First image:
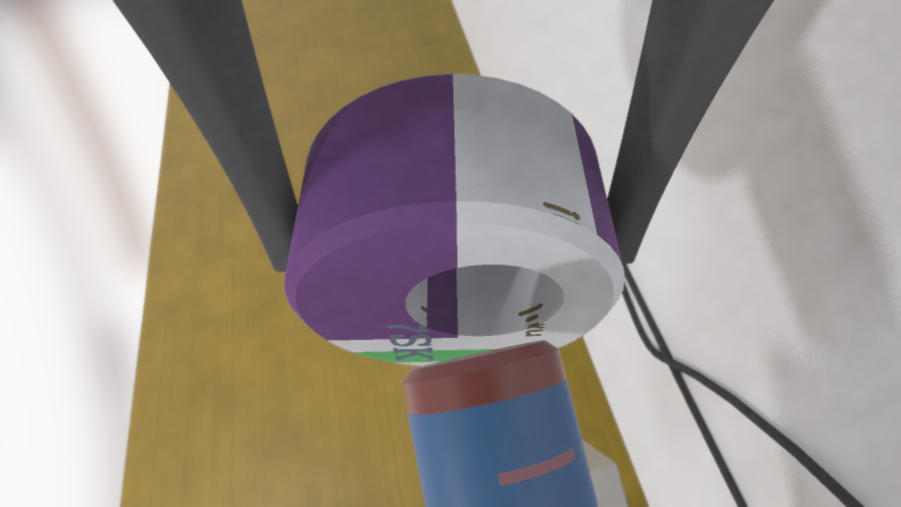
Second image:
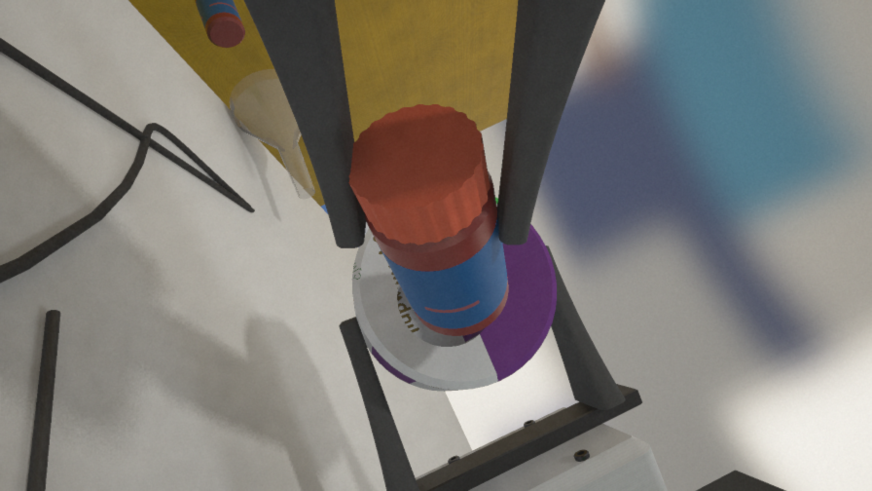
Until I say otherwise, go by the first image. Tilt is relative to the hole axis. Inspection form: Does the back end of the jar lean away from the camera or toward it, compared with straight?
The back end leans 22° away from the camera.
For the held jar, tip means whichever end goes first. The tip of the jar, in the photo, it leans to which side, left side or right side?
left
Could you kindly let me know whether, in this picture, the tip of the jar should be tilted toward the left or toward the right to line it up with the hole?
The tip should be tilted toward the right.
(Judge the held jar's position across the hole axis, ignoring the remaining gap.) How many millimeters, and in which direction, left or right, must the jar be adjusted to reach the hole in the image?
2 mm, right
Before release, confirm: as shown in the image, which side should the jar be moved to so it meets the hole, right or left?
Right
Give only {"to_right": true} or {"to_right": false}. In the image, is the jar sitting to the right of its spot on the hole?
{"to_right": false}
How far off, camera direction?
2 mm too close to the camera.
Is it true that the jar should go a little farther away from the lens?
Yes
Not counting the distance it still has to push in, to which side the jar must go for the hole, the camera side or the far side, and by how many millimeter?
To the far side, 2 mm.
